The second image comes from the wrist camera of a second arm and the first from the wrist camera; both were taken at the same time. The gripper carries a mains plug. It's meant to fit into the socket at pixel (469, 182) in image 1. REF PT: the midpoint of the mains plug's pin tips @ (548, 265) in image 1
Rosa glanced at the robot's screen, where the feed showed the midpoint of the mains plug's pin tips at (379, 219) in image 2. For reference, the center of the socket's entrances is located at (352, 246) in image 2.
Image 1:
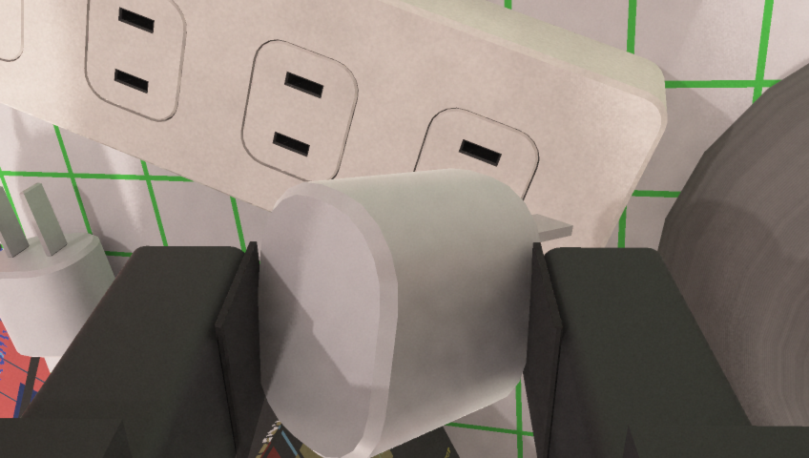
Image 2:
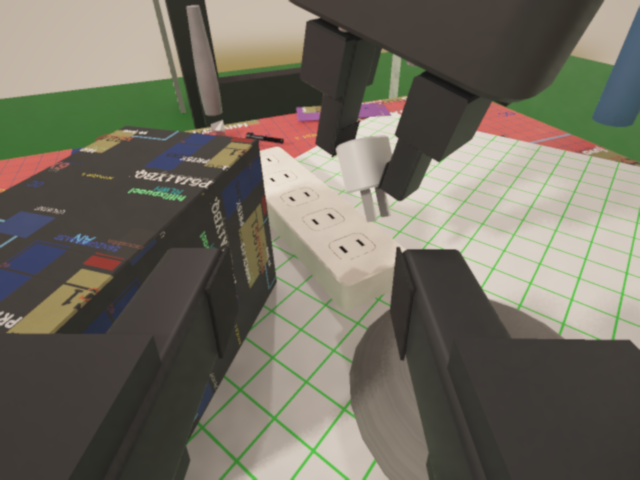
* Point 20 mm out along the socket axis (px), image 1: (444, 232)
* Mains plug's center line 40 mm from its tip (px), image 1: (338, 320)
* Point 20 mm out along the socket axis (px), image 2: (353, 219)
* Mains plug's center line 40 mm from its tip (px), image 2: (363, 147)
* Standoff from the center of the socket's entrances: 28 mm
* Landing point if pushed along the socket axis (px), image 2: (375, 257)
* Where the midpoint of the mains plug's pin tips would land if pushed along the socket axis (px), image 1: (565, 187)
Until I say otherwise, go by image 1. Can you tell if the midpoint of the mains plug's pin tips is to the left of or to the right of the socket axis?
Right
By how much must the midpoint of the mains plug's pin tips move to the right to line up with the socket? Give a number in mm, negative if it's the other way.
-17
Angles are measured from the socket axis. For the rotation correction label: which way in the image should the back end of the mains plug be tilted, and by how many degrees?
Right, 33°
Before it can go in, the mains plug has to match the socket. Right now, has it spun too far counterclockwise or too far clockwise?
counterclockwise
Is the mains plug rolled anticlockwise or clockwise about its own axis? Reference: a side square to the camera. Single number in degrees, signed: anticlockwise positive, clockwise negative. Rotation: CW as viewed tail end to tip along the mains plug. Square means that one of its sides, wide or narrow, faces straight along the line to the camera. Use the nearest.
-30
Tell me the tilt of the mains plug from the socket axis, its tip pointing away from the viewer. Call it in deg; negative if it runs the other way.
7
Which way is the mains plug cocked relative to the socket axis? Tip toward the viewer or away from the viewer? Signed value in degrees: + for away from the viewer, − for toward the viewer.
7
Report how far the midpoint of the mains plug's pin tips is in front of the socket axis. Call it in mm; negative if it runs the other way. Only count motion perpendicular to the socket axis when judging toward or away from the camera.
5
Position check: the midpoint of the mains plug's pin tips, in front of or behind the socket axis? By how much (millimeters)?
In front, 5 mm
